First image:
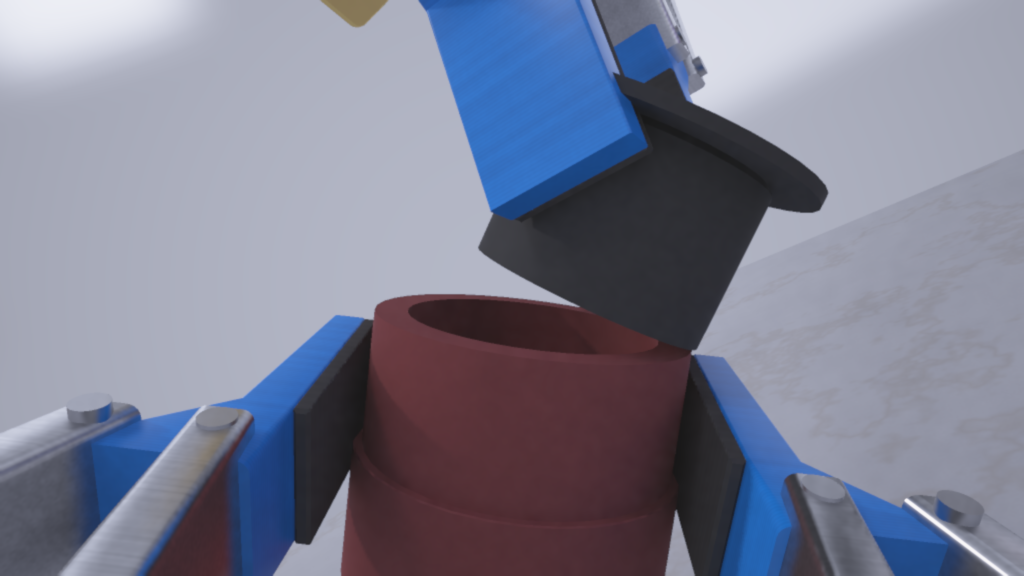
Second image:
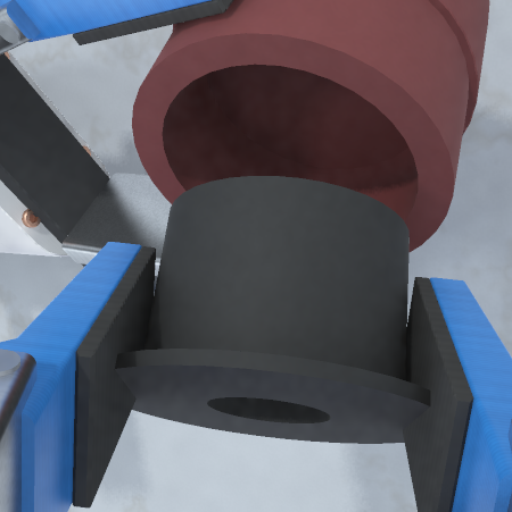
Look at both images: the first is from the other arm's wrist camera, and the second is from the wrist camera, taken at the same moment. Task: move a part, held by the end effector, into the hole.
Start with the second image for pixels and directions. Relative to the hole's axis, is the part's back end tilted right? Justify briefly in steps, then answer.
Leading end at (287, 231)
20 mm back along its center line: (275, 351)
If it were straight, that would be at (253, 334)
The difference has a component of 26.7 px right
At about 6.66 px/mm, that's 26.7 / 6.66 = 4.0 mm
Its back end leans asin(4.0 / 20) = 12° that way, so its leading end points left
Answer: Yes
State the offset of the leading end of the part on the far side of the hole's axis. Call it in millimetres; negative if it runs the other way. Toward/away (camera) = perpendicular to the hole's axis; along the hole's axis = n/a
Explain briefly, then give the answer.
The second image: leading end at (287, 231), hole at (285, 169)
The first image: leading end at (586, 295), hole at (532, 322)
Let g be the gap along the axis, d the offset away from the second image's camera, and s the offset to the right in the second image
s ≈ 3.7 mm
In the second image it looks 9.5 mm out along the axis: 0.75 g + 0.66 d - 0.01 s = 9.5
In the first image it looks 5.5 mm out along the axis: 0.98 g - 0.11 d + 0.14 s = 5.5
Solving: g = 5.9 mm, d = 7.7 mm
Answer: 7.7
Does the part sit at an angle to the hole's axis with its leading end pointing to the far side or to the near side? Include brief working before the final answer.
If it were straight, the part would be seen about 53° from end-on
It's seen about 67° from end-on
Its back end leans 67 - 53 = 14° to the far side, so its leading end points to the near side
Answer: Near side
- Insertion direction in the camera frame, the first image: [-0.12, 0.98, 0.13]
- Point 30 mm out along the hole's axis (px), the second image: (229, 324)
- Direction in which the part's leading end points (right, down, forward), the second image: [0.11, -0.89, 0.44]
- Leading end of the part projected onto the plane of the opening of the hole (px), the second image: (296, 204)
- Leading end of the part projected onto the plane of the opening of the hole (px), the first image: (581, 331)
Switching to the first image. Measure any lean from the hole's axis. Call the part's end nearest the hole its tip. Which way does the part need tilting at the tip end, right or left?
Right
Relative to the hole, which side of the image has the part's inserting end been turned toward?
Left
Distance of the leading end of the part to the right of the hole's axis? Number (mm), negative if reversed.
8.3
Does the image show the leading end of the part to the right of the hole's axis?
Yes
